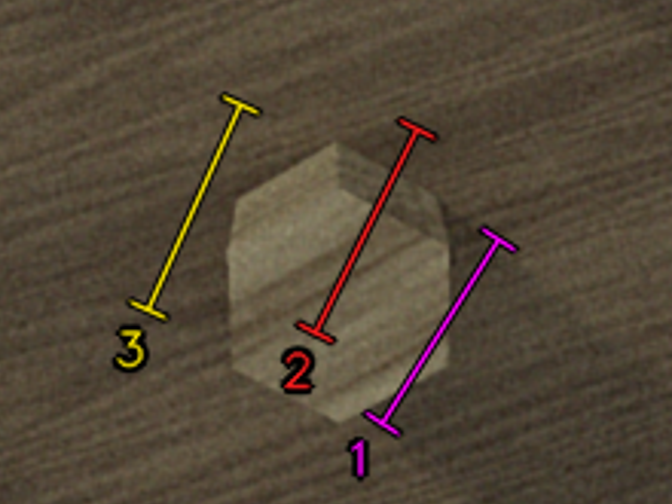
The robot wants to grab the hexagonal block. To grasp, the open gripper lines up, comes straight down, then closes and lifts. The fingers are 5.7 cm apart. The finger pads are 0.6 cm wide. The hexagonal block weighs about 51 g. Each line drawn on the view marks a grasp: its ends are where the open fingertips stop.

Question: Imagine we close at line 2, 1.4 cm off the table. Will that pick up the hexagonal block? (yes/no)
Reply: no
